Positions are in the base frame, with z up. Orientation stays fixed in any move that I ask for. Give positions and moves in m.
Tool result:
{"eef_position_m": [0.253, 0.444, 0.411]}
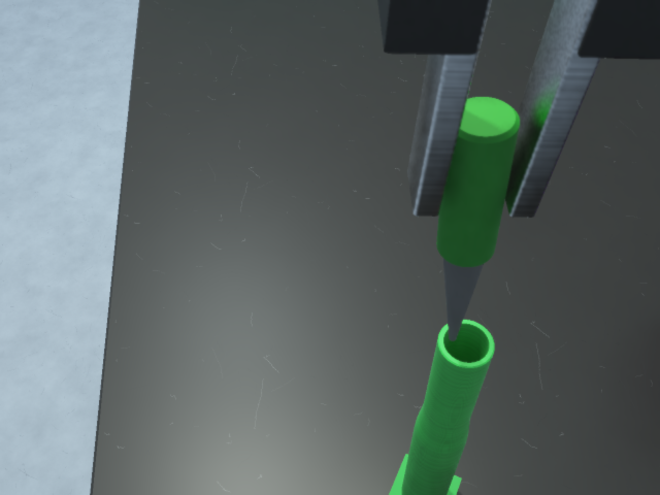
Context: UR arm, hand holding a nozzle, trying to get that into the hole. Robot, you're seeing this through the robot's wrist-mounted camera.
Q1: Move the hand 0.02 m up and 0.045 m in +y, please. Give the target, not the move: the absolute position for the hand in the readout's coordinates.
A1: [0.253, 0.489, 0.431]
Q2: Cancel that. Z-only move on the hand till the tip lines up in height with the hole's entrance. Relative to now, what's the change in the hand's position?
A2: [0.000, 0.000, -0.003]
